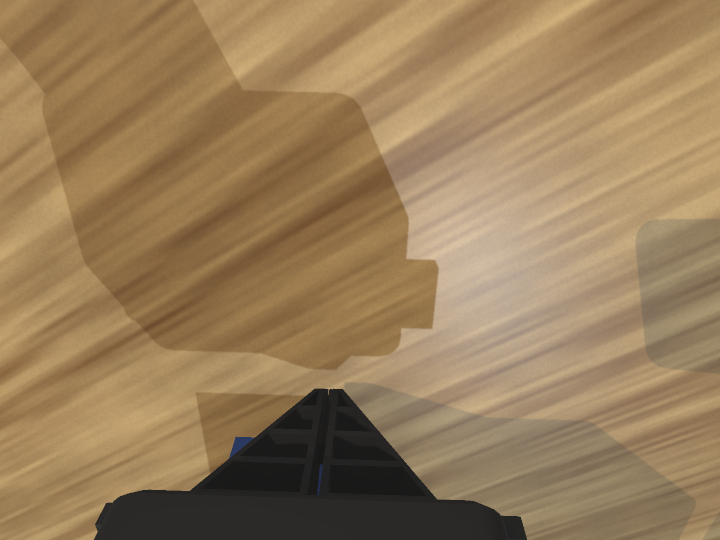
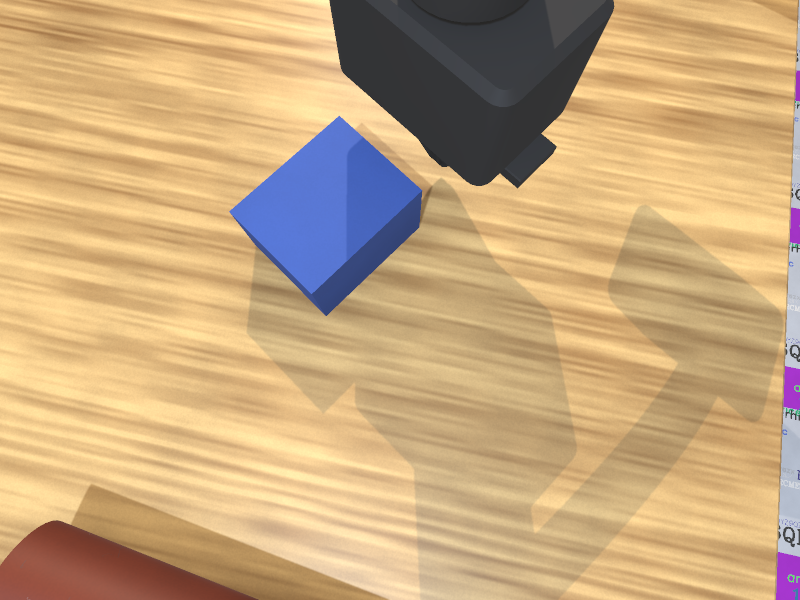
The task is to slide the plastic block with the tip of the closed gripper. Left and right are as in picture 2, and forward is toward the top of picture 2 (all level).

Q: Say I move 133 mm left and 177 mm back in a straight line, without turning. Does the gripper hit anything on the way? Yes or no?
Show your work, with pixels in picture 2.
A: Path of the gripper's tip: (441, 156) to (110, 564)
Height above the table: 11 mm to 11 mm
After 21 mm, a finger hits the plastic block at (397, 169).
Answer: Yes
